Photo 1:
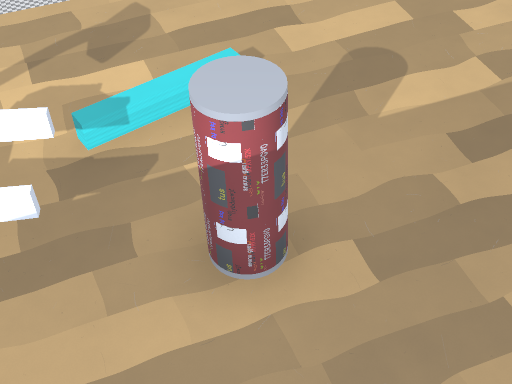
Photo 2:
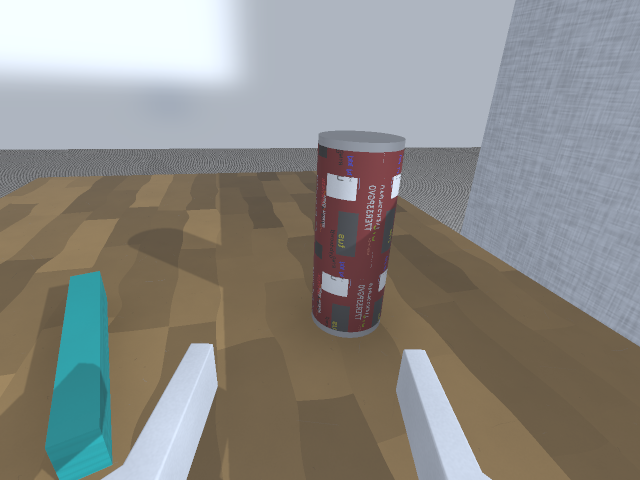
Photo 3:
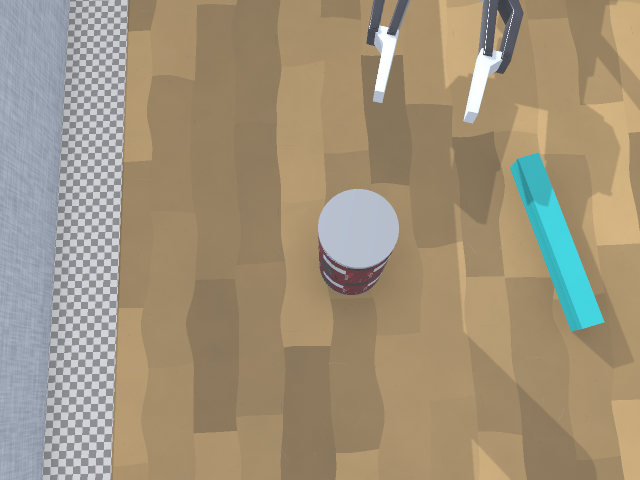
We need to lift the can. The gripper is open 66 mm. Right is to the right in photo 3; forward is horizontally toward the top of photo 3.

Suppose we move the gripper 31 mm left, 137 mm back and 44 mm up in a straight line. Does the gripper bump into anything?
Yes
